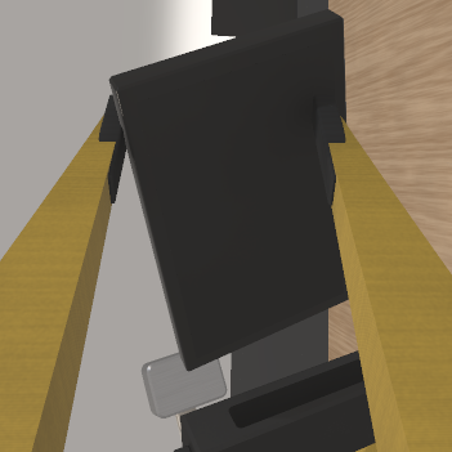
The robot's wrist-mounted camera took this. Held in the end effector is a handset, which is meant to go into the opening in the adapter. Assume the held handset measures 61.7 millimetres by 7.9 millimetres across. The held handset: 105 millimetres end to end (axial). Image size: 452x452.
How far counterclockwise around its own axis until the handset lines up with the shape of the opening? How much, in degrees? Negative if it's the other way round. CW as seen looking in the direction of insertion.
0
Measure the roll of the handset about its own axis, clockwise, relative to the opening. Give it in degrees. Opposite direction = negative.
0
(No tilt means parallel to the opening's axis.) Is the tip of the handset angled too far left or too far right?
Too far right
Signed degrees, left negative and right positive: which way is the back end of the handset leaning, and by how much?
-6°
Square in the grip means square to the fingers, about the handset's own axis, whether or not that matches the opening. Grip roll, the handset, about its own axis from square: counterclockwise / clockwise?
counterclockwise
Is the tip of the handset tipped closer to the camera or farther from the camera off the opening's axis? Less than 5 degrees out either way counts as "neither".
farther
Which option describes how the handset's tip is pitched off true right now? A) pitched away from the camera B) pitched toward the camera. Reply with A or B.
A
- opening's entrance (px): x=313, y=388
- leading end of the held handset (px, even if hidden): x=268, y=326
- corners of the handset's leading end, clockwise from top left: x=181, y=355, x=340, y=285, x=350, y=298, x=188, y=371
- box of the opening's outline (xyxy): [226, 351, 394, 429]
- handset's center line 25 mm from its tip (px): x=261, y=273
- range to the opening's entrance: 24.8 cm
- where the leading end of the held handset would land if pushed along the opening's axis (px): x=266, y=388
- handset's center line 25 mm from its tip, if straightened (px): x=269, y=267
